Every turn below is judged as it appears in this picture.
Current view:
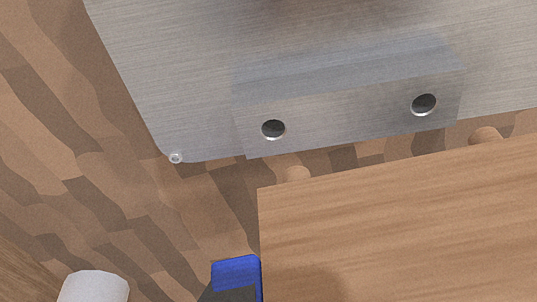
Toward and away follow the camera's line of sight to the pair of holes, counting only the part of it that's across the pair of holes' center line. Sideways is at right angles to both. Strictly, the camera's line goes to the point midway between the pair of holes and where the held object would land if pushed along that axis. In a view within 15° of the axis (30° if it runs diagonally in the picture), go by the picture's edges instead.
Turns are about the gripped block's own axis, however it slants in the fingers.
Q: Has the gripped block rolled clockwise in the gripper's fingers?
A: yes
